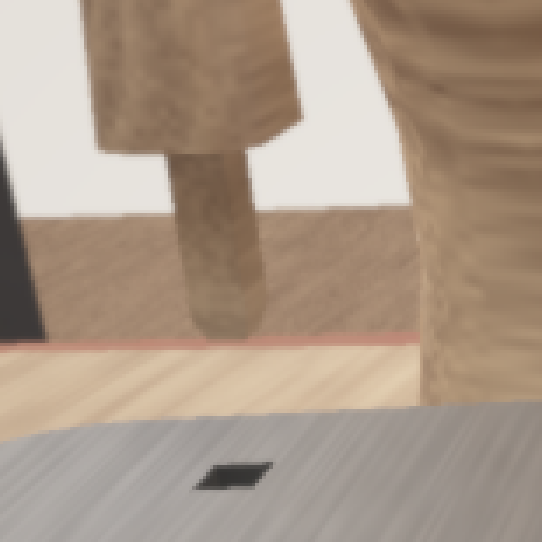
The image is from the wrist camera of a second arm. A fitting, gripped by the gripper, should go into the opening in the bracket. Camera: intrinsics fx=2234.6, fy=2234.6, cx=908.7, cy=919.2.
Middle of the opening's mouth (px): [233, 475]
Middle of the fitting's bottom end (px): [234, 334]
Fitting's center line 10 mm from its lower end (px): [200, 110]
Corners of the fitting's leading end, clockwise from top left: [207, 341], [222, 328], [260, 327], [245, 340]
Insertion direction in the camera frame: [0.05, 0.88, 0.47]
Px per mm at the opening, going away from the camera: 5.5
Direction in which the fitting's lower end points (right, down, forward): [0.01, 0.88, 0.47]
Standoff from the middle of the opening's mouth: 7.1 mm
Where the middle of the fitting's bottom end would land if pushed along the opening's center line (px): [261, 480]

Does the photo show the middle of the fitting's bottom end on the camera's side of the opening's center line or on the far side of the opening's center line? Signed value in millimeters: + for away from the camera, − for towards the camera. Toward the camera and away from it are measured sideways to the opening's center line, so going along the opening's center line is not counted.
-1.4

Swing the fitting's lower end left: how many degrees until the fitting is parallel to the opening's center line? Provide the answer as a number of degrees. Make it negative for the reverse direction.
-2.0
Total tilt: 2.1°
